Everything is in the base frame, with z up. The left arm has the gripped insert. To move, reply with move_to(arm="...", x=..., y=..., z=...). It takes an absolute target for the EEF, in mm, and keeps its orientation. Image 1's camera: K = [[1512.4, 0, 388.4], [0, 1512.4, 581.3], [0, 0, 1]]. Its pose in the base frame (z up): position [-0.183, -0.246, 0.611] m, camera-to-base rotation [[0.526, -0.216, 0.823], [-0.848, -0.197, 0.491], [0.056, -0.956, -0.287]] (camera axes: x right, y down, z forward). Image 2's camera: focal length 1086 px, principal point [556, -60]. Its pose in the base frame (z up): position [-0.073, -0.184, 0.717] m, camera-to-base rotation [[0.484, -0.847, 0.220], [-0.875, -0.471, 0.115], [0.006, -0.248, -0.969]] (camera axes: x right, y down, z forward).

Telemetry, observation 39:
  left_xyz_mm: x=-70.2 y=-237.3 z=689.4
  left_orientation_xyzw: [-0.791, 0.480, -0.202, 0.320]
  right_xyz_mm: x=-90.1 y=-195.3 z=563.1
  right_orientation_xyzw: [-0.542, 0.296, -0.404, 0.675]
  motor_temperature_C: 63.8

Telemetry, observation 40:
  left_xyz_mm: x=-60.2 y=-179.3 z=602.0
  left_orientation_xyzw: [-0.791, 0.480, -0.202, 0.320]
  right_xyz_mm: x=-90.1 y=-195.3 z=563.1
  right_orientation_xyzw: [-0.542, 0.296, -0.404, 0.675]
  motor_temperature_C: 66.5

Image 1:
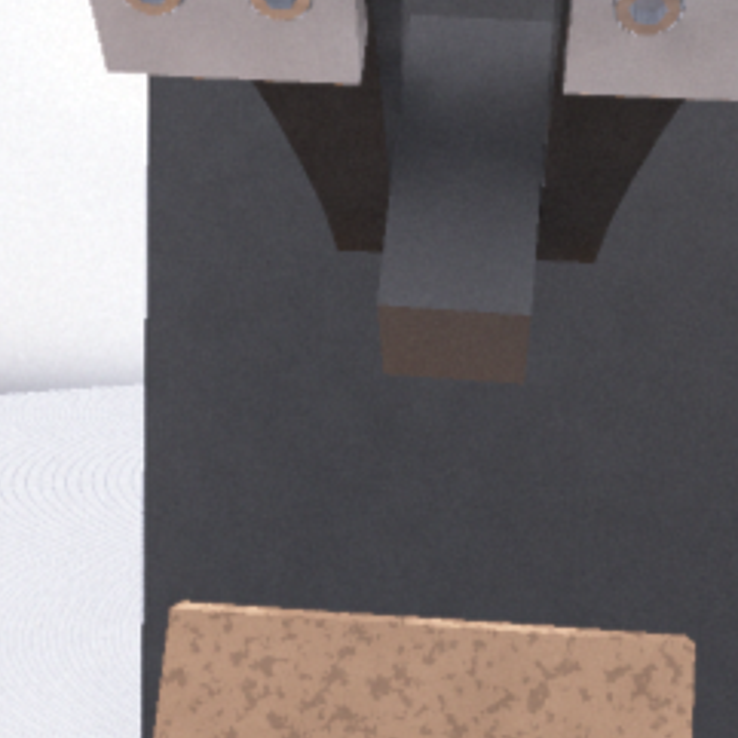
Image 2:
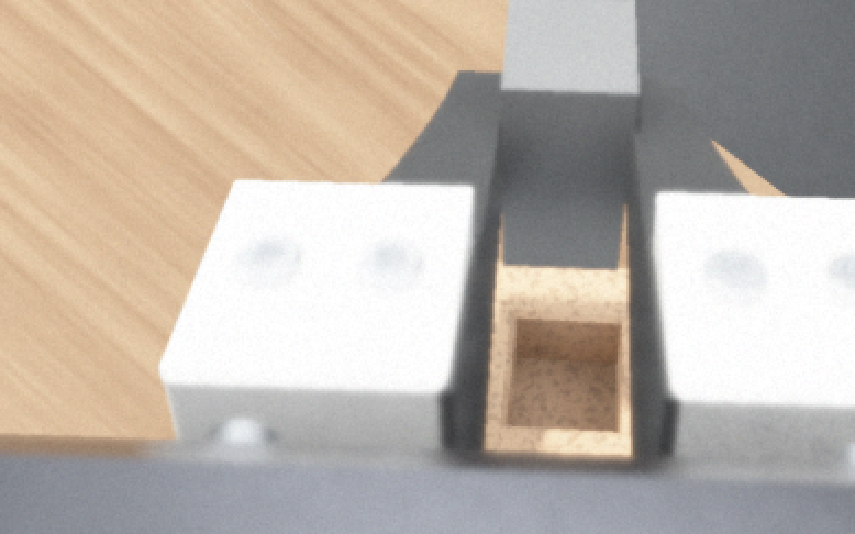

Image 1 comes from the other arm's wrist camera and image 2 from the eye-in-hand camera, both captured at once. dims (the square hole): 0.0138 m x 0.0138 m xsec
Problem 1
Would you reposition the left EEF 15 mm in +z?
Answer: move_to(arm="left", x=-60.2, y=-179.3, z=617.0)
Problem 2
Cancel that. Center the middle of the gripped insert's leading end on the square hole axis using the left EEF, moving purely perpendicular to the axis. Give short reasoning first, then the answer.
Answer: Now at x=-60.2 y=-179.3 z=602.0
Move by x=-2.8 y=-2.9 z=2.4
x: -60.2 - 2.8 = -63.0
y: -179.3 - 2.9 = -182.2
z: 602.0 + 2.4 = 604.4
Answer: move_to(arm="left", x=-63.0, y=-182.2, z=604.4)
